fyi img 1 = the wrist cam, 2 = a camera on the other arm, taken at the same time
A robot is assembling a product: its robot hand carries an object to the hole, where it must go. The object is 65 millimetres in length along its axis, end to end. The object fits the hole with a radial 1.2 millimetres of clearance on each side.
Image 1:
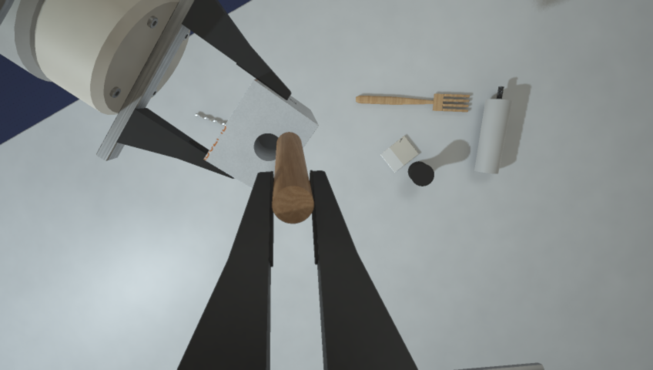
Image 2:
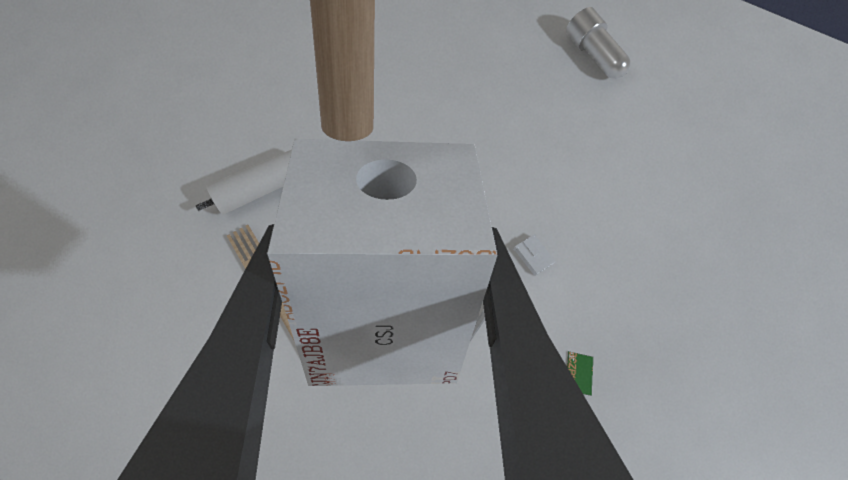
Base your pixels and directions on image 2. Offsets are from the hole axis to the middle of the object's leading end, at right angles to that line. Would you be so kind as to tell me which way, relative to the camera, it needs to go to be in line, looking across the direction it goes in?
Toward the camera
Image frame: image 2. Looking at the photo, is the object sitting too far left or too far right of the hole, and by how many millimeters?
Too far left, 8.0 mm
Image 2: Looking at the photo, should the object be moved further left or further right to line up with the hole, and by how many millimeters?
Further right, 8.0 mm
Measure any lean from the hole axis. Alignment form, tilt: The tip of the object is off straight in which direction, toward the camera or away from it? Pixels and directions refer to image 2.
The tip is off straight by 1.5° toward the camera.
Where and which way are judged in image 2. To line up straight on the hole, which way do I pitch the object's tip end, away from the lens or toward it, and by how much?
Away from the lens, 1.5°
